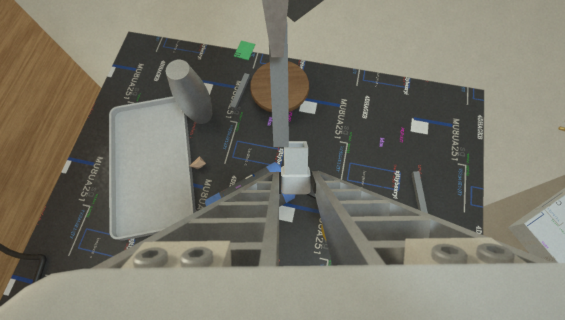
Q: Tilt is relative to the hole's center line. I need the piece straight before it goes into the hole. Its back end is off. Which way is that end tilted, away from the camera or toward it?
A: Toward the camera.
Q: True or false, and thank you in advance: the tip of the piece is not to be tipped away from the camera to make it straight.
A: True
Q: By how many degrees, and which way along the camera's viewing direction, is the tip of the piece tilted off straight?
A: 17° away from the camera
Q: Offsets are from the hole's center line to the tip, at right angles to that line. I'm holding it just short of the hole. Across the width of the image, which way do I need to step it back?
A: To the right.
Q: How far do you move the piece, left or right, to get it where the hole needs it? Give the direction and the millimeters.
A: 7.1 mm right
